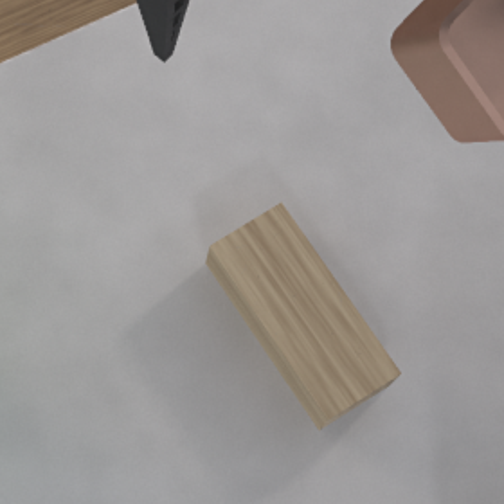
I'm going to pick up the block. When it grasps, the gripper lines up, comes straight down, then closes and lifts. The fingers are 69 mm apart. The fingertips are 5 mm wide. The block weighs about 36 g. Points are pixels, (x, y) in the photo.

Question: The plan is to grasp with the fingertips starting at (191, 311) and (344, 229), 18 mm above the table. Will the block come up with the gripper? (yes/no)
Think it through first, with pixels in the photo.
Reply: Way in: clear.
The fingers overlap it by 5 mm from their tips.
Width at the pads: 33 mm
Once gripped, the pads press on it about 5° from head-on.
Weight: about 36 g
Center of mass: (300, 316), 21 mm horizontally from the middle of where it's gripped
The pads can hold that.
Answer: yes
